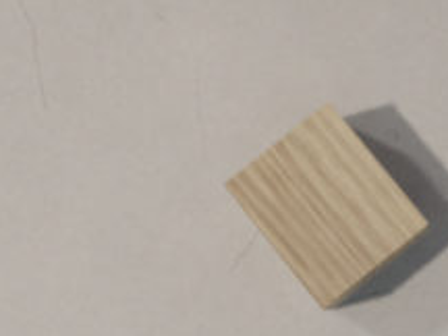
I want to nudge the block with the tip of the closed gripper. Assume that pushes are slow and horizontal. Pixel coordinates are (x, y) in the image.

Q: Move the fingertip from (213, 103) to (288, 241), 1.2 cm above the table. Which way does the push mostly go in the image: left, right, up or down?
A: down

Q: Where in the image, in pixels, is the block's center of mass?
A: (330, 208)

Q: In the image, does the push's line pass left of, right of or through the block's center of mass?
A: Left of it

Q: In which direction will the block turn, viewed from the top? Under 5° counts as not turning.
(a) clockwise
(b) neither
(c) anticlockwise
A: c
